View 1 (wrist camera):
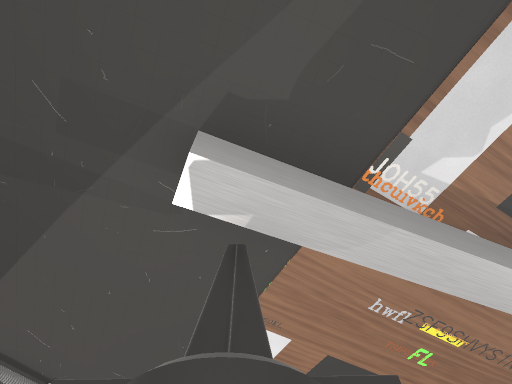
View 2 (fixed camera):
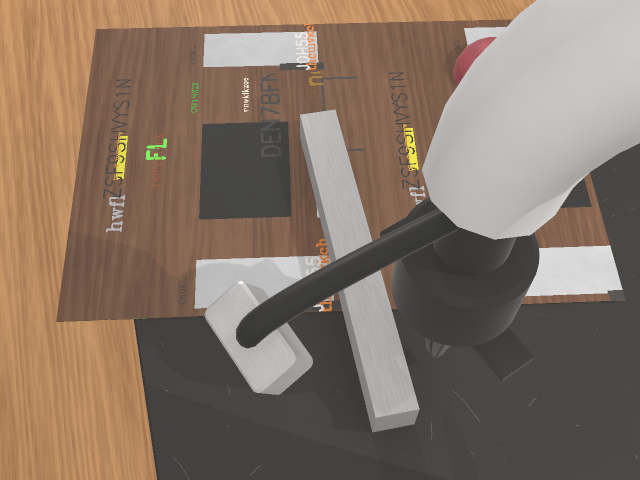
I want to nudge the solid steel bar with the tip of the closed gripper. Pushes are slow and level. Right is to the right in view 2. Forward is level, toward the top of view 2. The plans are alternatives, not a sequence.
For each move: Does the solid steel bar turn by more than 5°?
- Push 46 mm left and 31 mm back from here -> Yes.
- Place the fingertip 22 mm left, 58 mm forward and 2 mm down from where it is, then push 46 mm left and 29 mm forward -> No.
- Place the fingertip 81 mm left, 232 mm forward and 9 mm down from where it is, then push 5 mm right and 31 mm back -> No.
